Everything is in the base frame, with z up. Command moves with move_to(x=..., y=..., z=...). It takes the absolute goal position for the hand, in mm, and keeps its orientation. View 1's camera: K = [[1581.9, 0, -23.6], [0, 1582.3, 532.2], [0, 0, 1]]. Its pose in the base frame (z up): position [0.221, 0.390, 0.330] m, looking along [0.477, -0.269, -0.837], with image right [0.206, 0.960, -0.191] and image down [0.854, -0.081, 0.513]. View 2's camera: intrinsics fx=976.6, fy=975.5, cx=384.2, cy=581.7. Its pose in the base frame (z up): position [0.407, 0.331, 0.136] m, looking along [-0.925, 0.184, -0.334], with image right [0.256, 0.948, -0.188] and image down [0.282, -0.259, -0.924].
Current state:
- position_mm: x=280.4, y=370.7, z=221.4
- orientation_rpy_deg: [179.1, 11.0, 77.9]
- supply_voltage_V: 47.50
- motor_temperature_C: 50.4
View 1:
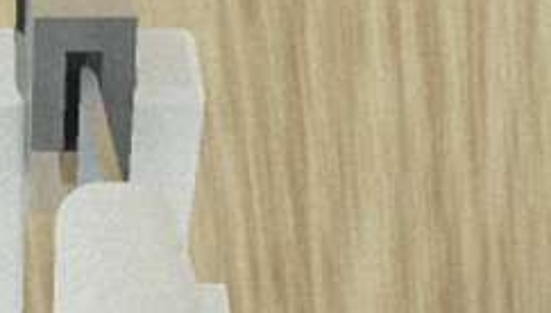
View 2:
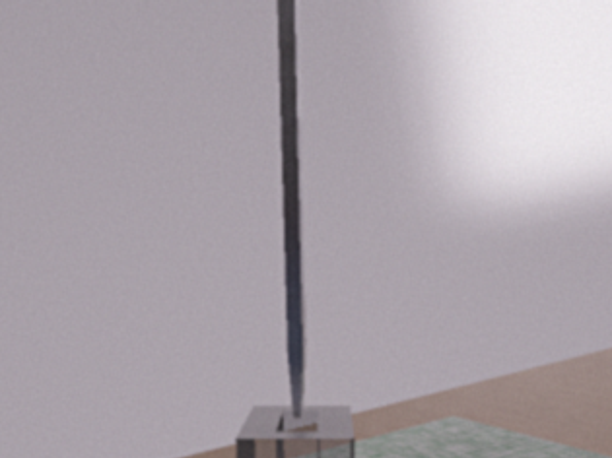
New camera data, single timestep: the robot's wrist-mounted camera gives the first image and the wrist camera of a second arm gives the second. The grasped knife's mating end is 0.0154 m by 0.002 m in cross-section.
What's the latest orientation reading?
[179.1, 11.0, 77.9]

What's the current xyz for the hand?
x=280.4, y=370.7, z=221.4

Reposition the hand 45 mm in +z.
move_to(x=280.4, y=370.7, z=266.4)

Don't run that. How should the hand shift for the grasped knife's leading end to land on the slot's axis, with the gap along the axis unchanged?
move_to(x=280.9, y=370.6, z=221.4)
